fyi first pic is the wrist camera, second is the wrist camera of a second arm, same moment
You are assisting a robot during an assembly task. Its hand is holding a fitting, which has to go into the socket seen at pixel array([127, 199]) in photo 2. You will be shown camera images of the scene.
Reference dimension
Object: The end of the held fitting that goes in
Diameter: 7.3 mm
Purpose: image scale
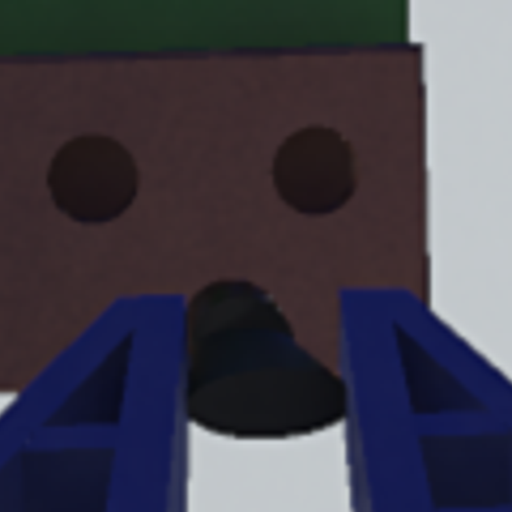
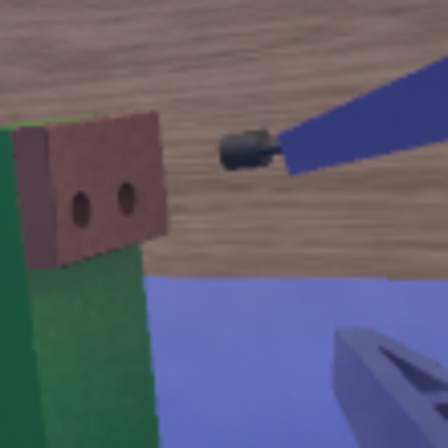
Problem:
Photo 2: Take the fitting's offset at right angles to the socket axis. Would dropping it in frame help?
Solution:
Yes

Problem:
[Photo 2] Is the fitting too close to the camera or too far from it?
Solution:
Too close

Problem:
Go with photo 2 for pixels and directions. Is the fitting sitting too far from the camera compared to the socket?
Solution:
No
